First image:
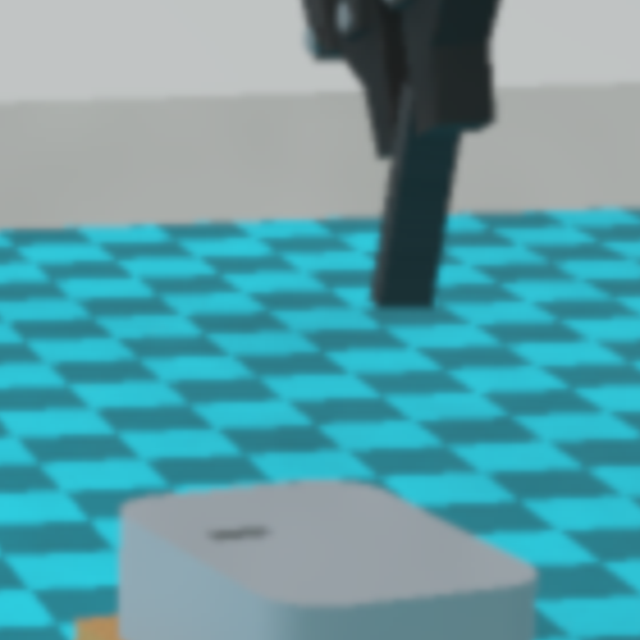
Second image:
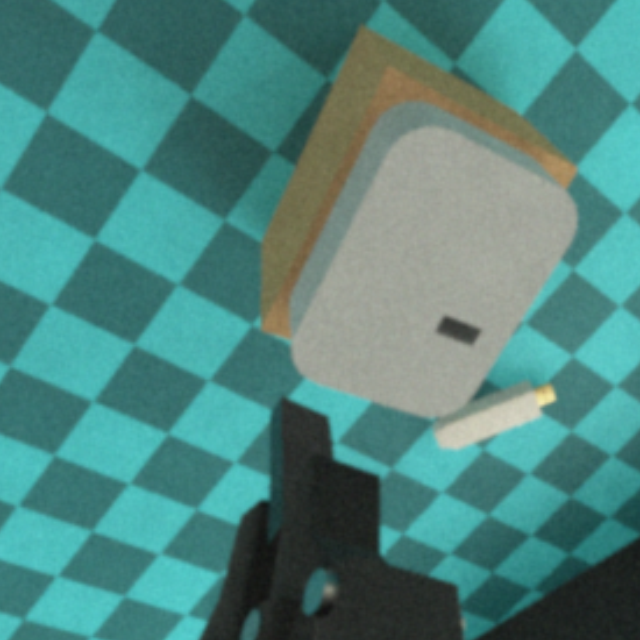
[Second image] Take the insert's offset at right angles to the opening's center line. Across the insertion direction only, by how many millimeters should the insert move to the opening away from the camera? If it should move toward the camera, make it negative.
+10.9 mm

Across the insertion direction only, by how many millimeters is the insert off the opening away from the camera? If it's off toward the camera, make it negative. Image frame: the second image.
-10.9 mm

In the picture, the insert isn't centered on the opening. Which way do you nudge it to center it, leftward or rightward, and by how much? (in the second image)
Rightward, 35.0 mm

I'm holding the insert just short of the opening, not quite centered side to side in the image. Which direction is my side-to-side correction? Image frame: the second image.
Rightward.

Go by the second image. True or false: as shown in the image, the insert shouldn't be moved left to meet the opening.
True

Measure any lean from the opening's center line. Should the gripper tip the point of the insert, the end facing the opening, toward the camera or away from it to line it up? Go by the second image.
Toward the camera

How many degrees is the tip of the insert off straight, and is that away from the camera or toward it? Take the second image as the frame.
8°, away from the camera
